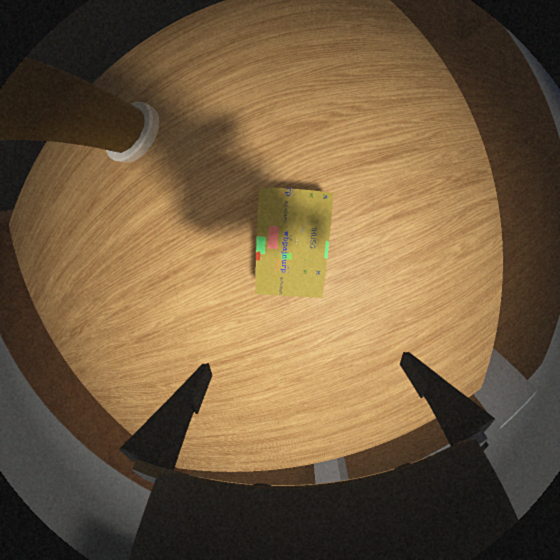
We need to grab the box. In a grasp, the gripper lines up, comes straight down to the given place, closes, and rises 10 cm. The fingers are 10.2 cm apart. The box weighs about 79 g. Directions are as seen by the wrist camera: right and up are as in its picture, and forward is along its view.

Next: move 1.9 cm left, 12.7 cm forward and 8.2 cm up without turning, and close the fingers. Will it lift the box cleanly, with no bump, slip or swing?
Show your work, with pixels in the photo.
Open fingertips: [230, 247] and [323, 243]
Their height above the table: 2.2 cm
Way in: a finger hits the box at [327, 242].
Answer: No.
